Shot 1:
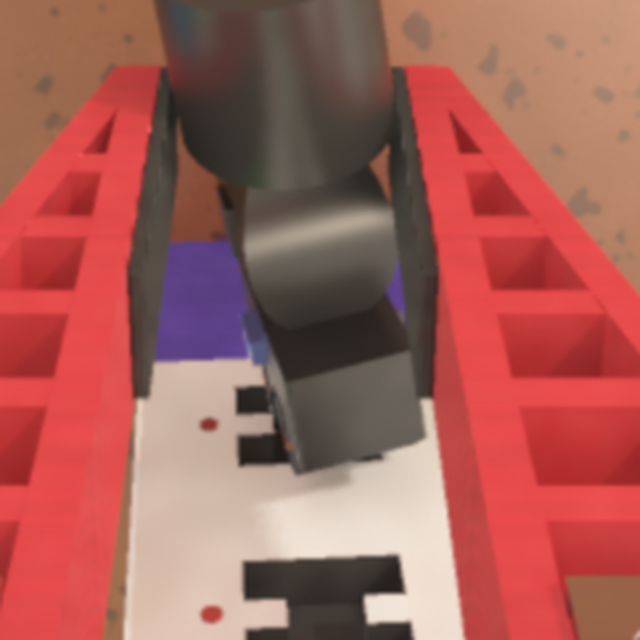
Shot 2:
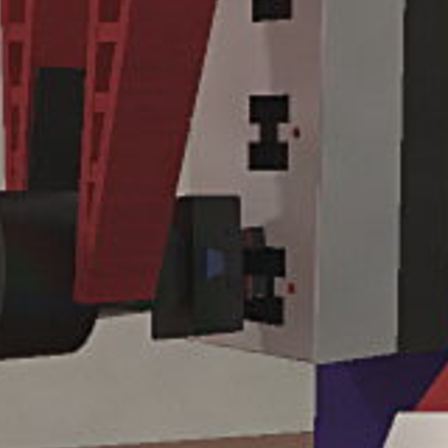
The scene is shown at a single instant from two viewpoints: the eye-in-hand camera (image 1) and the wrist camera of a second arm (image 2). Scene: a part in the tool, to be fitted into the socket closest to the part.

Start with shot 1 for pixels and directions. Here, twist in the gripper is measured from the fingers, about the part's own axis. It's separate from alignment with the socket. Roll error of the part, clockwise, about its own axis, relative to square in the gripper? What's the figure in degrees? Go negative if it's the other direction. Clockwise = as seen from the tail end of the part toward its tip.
-12

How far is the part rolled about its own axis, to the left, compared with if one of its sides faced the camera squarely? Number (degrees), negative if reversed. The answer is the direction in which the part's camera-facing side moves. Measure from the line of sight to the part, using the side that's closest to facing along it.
-8

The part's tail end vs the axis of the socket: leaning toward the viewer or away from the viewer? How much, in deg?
toward, 3°

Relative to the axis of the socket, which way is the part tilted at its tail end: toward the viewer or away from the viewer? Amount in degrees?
toward, 3°

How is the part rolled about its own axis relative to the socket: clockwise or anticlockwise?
anticlockwise

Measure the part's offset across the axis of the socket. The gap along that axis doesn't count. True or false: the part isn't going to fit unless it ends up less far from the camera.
False

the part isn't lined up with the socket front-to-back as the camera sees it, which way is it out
forward, toward the camera
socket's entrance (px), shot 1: [306, 422]
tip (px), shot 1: [342, 424]
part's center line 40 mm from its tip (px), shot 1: [279, 73]
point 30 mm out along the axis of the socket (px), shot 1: [303, 161]
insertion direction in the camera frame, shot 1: [0.02, 0.92, 0.39]
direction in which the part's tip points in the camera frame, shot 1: [0.16, 0.88, 0.44]
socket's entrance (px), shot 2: [264, 284]
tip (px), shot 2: [244, 264]
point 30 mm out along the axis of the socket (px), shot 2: [105, 299]
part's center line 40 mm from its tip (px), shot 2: [43, 272]
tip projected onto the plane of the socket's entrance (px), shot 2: [255, 263]
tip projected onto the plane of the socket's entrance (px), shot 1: [342, 441]
